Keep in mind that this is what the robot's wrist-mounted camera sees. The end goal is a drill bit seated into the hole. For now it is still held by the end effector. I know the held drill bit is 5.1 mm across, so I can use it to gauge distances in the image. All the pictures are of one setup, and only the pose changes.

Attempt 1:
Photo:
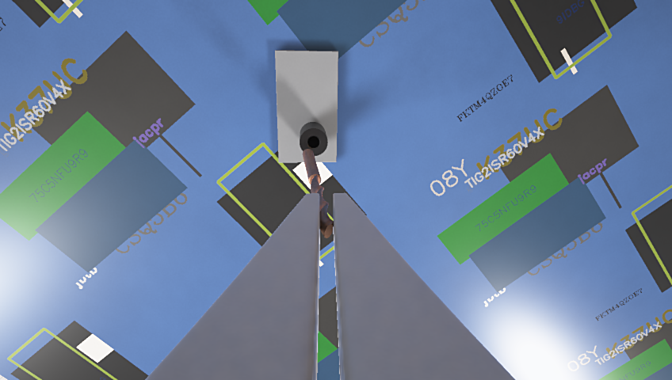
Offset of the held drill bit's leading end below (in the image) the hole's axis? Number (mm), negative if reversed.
2.9

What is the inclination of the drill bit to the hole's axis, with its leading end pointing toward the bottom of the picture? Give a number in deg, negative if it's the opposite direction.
-6

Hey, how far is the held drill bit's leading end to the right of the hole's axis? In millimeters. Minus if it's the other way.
-3.0

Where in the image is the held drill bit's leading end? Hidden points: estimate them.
(307, 153)

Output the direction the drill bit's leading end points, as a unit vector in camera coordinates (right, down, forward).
[-0.16, -0.43, 0.89]

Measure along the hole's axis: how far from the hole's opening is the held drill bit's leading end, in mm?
Unclear from nearly end-on: roughly 7 to 27 mm. A look from the side would help.

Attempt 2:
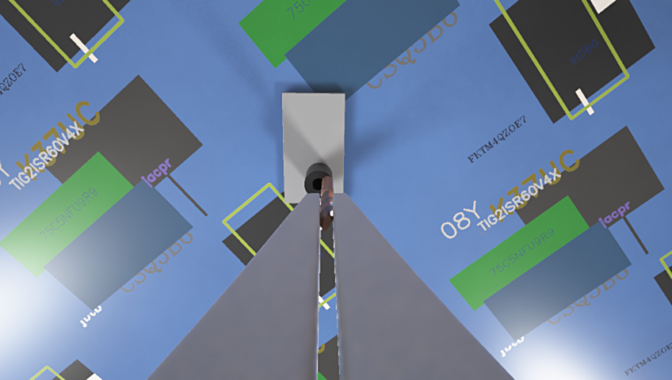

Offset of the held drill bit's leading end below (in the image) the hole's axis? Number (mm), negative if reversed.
-1.9

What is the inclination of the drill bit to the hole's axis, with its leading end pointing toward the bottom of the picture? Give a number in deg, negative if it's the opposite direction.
3

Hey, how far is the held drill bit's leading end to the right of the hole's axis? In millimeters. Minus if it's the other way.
4.3

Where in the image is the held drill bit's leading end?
(327, 181)

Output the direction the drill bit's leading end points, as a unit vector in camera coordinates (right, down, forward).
[-0.02, -0.21, 0.98]

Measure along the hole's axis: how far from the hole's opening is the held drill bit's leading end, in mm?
Unclear from nearly end-on: roughly 0 to 16 mm. A look from the side would help.

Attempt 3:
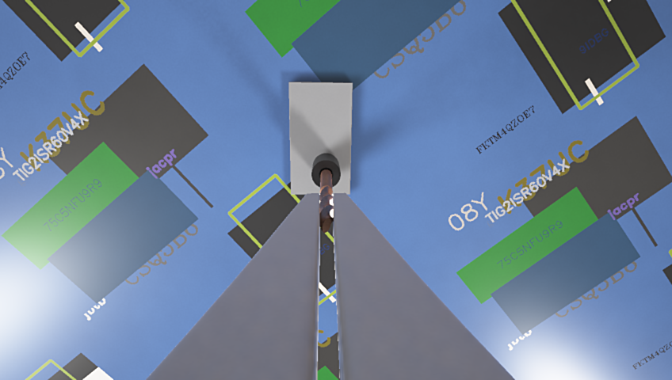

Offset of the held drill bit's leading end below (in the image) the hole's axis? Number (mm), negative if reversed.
0.0

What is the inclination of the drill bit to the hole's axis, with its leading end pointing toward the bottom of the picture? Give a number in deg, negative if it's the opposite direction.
0

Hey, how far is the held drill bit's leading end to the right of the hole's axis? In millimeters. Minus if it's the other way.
0.0

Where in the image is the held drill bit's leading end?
(326, 174)

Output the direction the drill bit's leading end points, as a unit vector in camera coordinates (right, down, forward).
[-0.03, -0.26, 0.96]

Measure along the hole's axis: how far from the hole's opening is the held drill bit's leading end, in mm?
Unclear from nearly end-on: roughly 0 to 15 mm. A look from the side would help.
